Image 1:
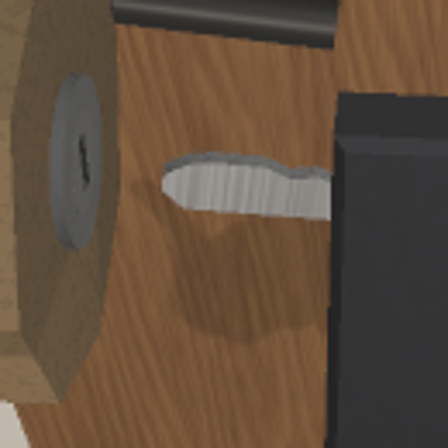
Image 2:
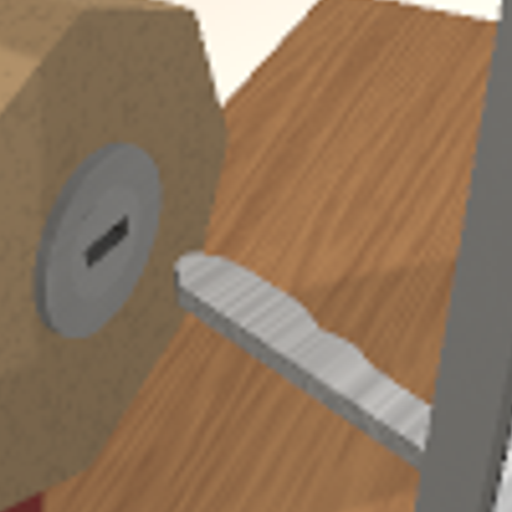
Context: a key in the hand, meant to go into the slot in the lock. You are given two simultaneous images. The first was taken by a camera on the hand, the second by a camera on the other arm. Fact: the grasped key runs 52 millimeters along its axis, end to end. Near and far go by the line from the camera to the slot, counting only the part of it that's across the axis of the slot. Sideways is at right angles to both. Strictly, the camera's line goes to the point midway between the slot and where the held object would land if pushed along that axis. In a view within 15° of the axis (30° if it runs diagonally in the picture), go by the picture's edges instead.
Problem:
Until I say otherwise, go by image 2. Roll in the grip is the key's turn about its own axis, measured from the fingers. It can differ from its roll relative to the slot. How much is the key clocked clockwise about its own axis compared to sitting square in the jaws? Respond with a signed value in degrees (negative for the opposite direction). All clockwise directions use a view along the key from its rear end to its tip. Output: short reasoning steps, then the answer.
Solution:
Across its tip, its midline runs from [180, 275] to [183, 256]
Square in the fingers, that would run from [178, 275] to [184, 255]
So it's rolled about 14° anticlockwise
Final answer: -14
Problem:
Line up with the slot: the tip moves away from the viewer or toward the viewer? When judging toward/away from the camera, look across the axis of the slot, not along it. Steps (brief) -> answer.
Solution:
Image 2: tip at [181, 265], slot at [106, 242]
Image 1: tip at [162, 177], slot at [83, 161]
Let g be the gap along the axis, d the offset away from image 2's camera, and s the offset downward in image 2
s ≈ -0.9 mm
In image 2 it looks 8.6 mm out along the axis: 0.88 g + 0.47 d = 8.6
In image 1 it looks 1.6 mm across the axis (down is positive): -1.0 d + 0.07 s = 1.6
Solving: g = 10.7 mm, d = -1.7 mm
Final answer: Away
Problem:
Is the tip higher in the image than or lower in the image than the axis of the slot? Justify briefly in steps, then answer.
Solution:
Tip at [181, 265], slot at [106, 242]
Gap along the axis ≈ 10.7 mm
Pushed straight in, it lands at [102, 232]
Its miss has a component of 8.1 px toward the top of the picture
Scale that way ≈ 8.74 px/mm
Offset = 8.1 / 8.74 = 0.9 mm
Final answer: Higher
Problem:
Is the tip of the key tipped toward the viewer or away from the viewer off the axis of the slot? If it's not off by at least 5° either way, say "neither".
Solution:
neither
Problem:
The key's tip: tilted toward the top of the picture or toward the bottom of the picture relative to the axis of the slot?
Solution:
Up
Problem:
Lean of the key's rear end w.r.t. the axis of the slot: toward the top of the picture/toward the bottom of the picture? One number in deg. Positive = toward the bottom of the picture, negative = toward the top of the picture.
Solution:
10
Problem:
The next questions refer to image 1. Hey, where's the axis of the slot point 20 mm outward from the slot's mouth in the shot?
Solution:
[234, 167]
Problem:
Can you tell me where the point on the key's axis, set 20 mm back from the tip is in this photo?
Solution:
[312, 189]
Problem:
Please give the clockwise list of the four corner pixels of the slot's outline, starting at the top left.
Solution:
[82, 129], [89, 179], [85, 193], [78, 143]
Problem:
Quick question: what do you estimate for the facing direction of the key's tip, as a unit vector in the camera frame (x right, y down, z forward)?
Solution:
[-0.98, -0.08, -0.18]
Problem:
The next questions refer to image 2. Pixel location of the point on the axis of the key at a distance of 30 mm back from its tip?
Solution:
[418, 422]
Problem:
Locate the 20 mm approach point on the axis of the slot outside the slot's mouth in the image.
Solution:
[258, 307]
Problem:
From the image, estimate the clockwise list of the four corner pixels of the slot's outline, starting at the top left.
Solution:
[85, 249], [126, 215], [126, 236], [85, 271]
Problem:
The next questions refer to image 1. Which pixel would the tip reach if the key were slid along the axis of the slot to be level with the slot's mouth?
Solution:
[81, 174]
